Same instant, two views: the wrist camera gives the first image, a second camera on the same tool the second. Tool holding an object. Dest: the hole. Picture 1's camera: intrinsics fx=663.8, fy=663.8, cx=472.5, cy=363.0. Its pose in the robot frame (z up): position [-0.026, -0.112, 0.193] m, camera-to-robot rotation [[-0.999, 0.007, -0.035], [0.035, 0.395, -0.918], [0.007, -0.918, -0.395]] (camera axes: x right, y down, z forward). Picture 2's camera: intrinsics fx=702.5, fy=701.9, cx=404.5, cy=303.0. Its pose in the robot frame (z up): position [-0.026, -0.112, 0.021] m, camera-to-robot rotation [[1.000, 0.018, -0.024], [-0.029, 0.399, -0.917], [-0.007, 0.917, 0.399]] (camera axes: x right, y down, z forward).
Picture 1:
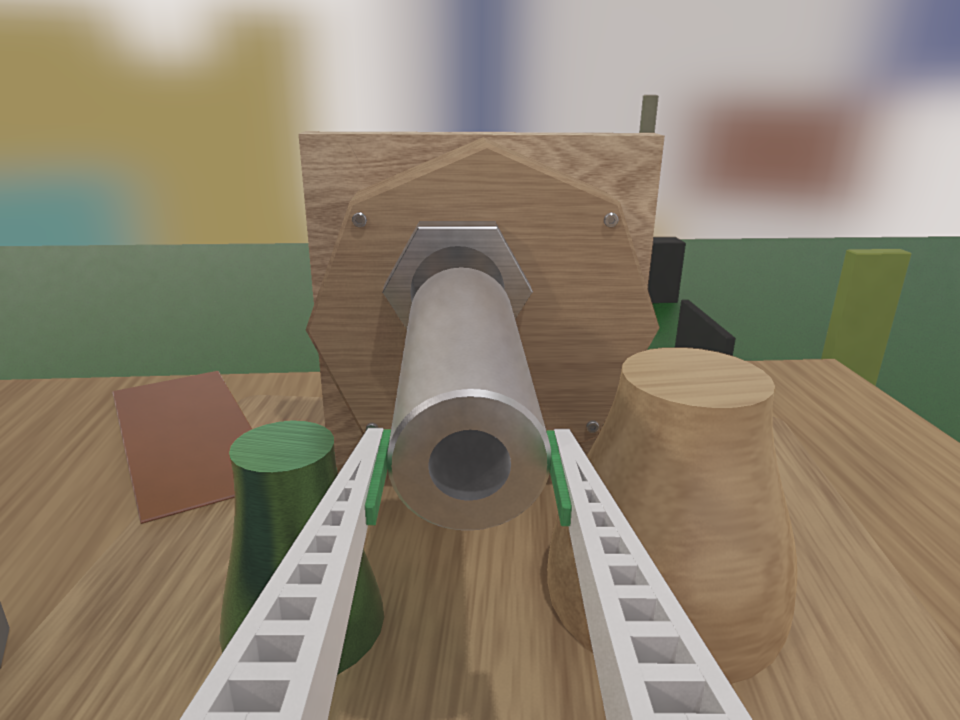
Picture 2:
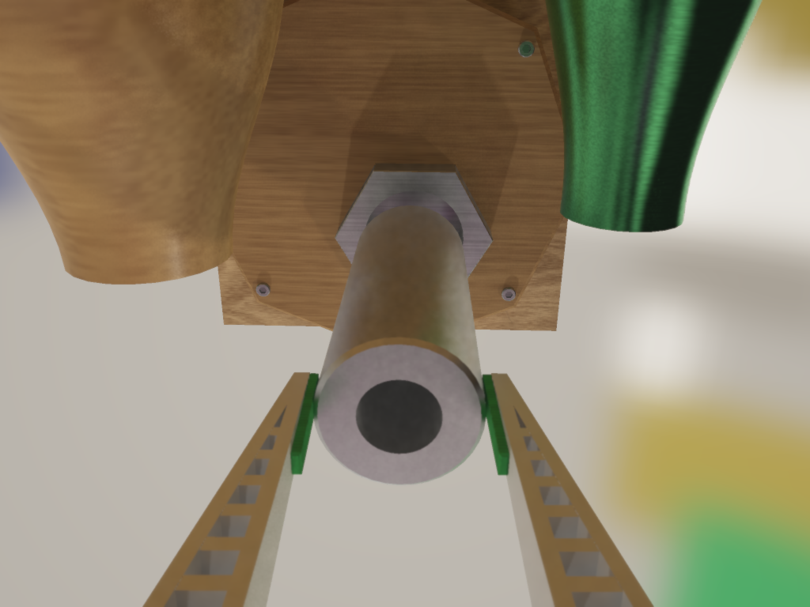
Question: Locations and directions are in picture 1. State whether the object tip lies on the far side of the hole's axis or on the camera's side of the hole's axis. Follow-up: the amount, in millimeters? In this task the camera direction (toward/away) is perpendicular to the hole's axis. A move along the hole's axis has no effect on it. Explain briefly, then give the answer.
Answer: Picture 1: tip at [461, 317], hole at [457, 292]
Picture 2: tip at [409, 257], hole at [413, 239]
Let g be the gap along the axis, d the offset away from picture 1's camera, and s the offset to the right in picture 1
s ≈ 0.9 mm
In picture 1 it looks 9.5 mm out along the axis: 0.3 g + 0.96 d = 9.5
In picture 2 it looks 6.8 mm out along the axis: 0.31 g - 0.95 d + 0.09 s = 6.8
Solving: g = 26.6 mm, d = 1.6 mm
Answer: 1.6 mm to the far side
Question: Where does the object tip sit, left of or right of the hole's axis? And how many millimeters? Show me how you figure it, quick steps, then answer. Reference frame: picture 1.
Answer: Tip at [461, 317], hole at [457, 292]
Gap along the axis ≈ 26.6 mm
Pushed straight in, it lands at [460, 296]
Its miss has a component of 2.1 px right
Scale that way ≈ 2.38 px/mm
Offset = 2.1 / 2.38 = 0.9 mm
Answer: 0.9 mm right
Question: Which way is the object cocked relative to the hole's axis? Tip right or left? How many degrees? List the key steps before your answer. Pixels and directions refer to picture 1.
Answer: Tip at [461, 317]
50 mm back along its center line: [464, 370]
If it were straight, that would be at [464, 370]
The difference has a component of 0.0 px left
At about 3.18 px/mm, that's 0.0 / 3.18 = 0.0 mm
Its back end leans asin(0.0 / 50) = 0° that way
Answer: 0°
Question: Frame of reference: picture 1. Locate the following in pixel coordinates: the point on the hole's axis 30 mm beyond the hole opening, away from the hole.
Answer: [458, 316]
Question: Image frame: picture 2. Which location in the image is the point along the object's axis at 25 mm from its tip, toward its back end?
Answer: [408, 283]
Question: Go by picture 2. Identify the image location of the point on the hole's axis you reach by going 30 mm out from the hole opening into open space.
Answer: [412, 265]
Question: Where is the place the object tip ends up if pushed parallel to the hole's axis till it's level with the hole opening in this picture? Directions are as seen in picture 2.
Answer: [411, 235]
